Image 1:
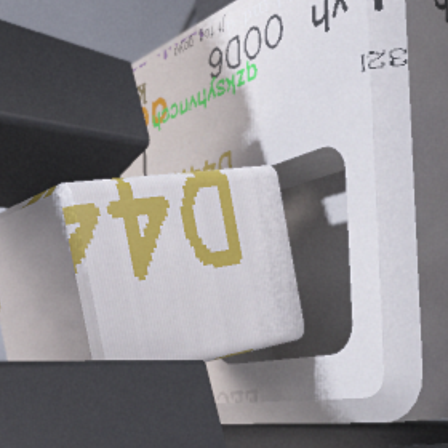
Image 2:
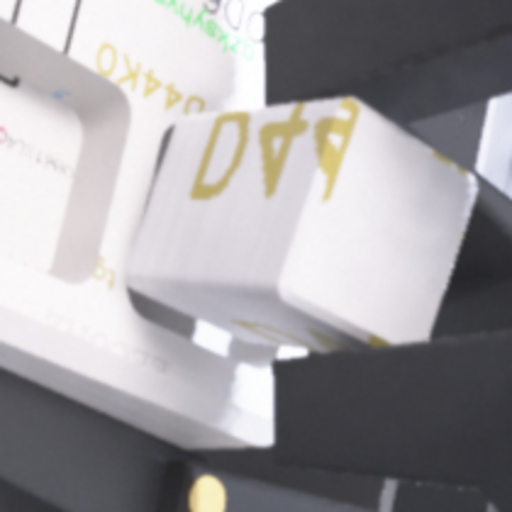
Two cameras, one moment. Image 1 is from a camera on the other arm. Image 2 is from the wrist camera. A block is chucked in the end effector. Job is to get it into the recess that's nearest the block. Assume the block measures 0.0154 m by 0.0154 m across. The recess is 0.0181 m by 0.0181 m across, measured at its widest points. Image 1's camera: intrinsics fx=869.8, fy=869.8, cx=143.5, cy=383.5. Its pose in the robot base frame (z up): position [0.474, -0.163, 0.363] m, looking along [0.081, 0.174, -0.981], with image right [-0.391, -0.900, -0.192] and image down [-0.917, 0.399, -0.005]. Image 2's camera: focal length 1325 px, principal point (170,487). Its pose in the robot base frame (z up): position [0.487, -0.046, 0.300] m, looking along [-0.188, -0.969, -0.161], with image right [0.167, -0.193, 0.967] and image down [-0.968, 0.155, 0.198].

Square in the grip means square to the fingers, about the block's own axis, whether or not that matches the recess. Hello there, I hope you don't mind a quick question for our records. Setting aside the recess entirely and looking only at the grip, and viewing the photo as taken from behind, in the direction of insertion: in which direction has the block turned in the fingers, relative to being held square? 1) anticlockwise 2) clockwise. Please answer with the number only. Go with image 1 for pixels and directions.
2

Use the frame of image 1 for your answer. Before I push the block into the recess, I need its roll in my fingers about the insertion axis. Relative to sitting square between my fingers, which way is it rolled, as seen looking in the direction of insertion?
Clockwise

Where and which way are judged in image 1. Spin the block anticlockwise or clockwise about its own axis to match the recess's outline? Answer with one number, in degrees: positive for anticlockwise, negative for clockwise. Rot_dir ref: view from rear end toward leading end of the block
0

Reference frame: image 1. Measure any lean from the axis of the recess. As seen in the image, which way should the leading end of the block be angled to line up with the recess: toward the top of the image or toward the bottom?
bottom

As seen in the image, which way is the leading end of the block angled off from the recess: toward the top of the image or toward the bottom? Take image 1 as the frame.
top

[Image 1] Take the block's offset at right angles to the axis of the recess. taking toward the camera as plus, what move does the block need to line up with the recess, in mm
+3 mm

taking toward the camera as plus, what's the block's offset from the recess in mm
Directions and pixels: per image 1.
-3 mm
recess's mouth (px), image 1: (274,262)
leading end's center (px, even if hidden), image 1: (238,264)
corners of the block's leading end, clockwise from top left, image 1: (180,205), (276,171), (305,330), (205,343)
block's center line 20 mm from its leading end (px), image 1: (54,294)
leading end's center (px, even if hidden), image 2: (215,232)
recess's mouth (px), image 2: (222,249)
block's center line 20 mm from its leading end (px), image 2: (370,235)
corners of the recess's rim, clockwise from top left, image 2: (167,112), (312,197), (274,378), (121,308)
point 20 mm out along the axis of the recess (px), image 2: (389,211)
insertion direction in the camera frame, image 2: [-0.62, 0.01, 0.79]
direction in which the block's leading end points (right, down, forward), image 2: [-0.55, -0.17, 0.81]
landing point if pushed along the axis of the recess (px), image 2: (200,236)
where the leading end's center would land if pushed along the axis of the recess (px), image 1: (254,265)

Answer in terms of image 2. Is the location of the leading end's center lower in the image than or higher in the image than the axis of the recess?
higher

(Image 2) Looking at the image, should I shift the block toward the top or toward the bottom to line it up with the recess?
Shift it toward the bottom of the image.
